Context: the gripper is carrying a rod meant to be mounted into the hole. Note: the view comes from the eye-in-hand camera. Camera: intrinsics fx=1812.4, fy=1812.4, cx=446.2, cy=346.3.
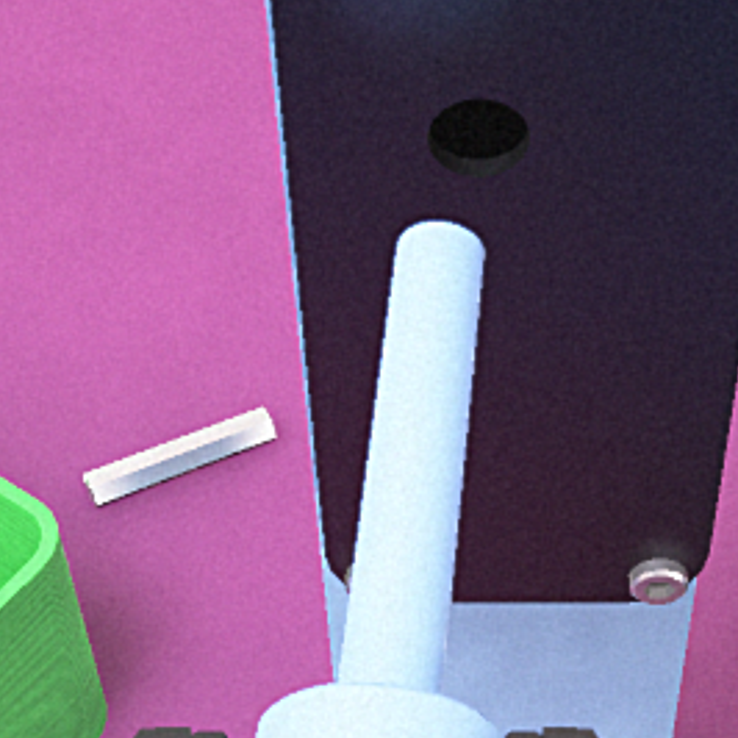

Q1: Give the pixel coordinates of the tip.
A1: (440, 251)
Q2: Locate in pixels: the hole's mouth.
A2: (478, 138)
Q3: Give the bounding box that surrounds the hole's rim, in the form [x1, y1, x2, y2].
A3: [427, 98, 529, 176]
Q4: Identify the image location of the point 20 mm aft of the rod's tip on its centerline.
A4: (417, 448)
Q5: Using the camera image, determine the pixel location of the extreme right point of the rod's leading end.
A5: (483, 253)
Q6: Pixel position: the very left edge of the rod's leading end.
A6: (397, 248)
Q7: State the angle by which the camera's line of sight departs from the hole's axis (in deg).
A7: 40.6
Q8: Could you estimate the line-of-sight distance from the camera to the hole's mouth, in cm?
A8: 16.1 cm
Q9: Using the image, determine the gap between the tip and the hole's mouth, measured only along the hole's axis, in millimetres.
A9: 14.6
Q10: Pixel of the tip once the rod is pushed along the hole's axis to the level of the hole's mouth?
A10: (441, 135)
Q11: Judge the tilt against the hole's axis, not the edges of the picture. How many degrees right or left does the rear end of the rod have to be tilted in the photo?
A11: 4.6° right.
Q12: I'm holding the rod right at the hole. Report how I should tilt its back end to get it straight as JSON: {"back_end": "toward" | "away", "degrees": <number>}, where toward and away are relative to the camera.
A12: {"back_end": "toward", "degrees": 4.7}
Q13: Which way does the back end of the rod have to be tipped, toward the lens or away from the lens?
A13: Toward the lens
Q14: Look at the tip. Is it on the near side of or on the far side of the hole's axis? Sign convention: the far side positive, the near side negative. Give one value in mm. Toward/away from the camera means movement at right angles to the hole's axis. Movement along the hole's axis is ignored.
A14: -0.3
